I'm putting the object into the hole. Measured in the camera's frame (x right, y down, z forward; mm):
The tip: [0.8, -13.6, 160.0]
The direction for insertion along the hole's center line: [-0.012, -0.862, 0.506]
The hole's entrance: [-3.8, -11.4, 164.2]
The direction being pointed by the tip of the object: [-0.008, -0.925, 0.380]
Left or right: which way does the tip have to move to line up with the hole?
Left
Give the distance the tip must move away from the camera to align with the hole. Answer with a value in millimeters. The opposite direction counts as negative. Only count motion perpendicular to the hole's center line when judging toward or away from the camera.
5
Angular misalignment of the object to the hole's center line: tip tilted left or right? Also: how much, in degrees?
0.2 degrees right
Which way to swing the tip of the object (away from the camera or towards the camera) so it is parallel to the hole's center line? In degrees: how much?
8.1 degrees away
